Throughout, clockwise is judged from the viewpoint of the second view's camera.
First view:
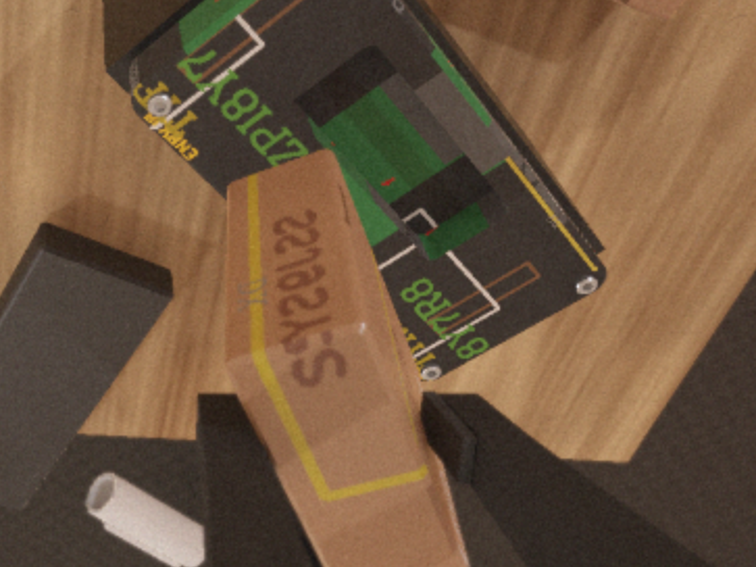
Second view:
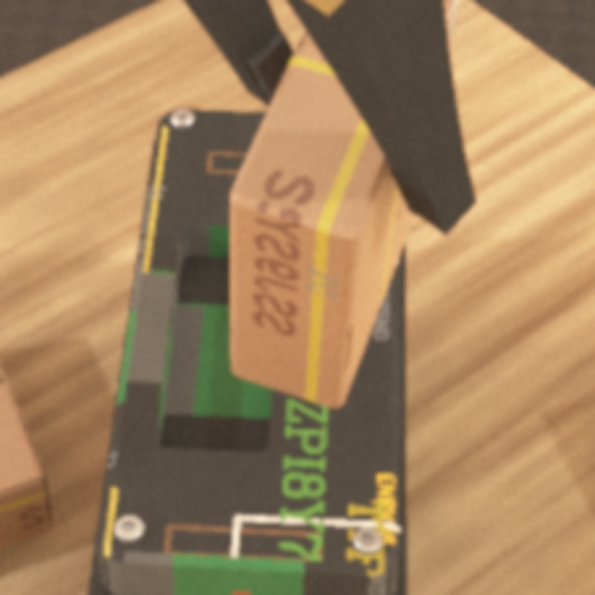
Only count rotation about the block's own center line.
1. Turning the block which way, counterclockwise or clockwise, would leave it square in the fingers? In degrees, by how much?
Clockwise, 26°
